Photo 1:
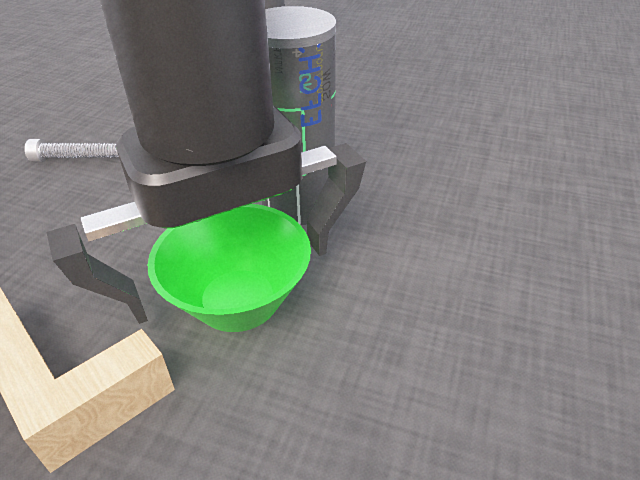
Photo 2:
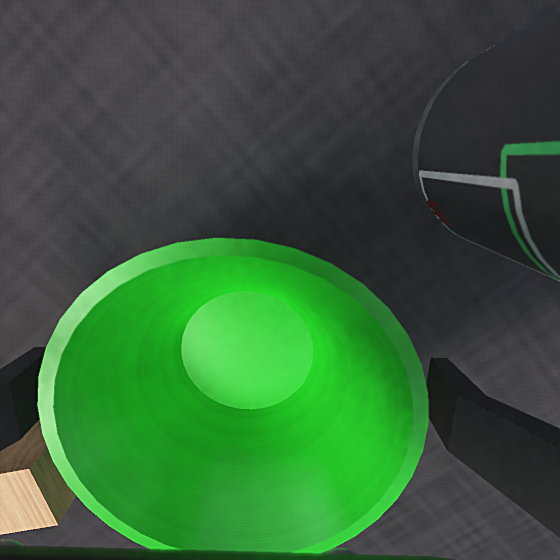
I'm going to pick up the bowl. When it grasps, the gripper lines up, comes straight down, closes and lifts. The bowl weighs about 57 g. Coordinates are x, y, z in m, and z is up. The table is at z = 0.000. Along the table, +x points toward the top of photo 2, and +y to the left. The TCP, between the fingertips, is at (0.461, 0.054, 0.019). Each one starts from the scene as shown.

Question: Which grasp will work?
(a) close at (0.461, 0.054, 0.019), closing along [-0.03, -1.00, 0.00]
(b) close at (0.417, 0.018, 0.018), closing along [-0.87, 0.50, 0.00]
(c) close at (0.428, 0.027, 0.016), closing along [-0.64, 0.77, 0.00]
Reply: (a)
